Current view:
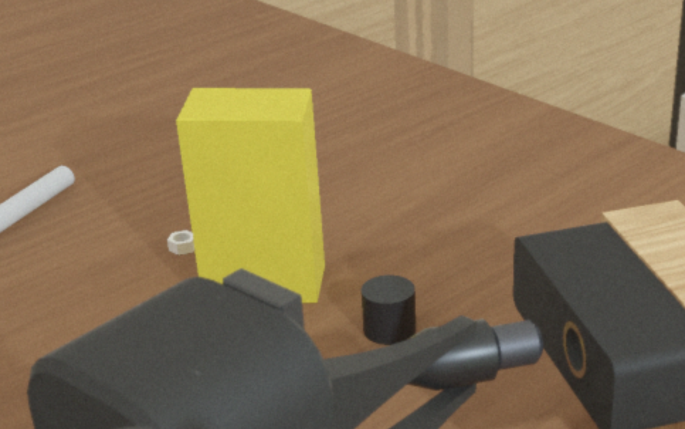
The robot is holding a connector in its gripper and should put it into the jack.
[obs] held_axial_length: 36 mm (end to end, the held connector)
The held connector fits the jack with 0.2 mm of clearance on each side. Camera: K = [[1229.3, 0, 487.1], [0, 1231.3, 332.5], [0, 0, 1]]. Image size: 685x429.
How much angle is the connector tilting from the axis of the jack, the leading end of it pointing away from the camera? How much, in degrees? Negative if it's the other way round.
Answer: +3
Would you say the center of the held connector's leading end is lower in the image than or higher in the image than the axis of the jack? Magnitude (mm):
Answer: 4.1 mm higher
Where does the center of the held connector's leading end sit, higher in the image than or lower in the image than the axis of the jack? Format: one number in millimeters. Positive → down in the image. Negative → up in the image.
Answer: -4.1
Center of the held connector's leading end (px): x=536, y=341
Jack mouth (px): x=574, y=349
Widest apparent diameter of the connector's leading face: 31 px
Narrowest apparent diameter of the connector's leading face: 11 px
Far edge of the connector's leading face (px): x=531, y=342
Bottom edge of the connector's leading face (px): x=539, y=356
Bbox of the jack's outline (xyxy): [565, 327, 583, 371]
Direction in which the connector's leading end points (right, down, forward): [0.93, -0.16, 0.33]
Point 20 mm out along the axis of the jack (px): x=503, y=363
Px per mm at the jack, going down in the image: 3.8
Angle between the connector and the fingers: 32°
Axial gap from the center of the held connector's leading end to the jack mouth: 10.1 mm
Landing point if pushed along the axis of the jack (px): x=572, y=334
